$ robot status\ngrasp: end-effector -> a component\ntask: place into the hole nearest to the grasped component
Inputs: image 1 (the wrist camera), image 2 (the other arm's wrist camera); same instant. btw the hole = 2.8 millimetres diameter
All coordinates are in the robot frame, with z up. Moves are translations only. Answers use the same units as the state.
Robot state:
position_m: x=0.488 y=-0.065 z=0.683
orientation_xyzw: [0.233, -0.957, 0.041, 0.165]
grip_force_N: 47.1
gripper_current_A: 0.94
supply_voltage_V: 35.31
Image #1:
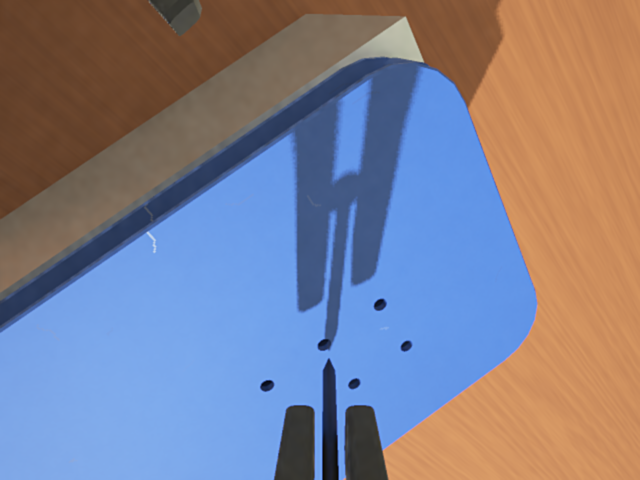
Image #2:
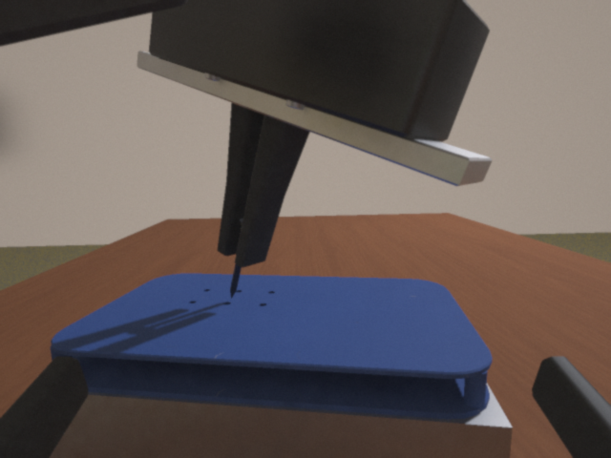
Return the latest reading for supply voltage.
35.31 V

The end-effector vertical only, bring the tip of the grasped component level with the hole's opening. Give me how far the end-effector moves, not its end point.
x=0.000 y=0.000 z=-0.001
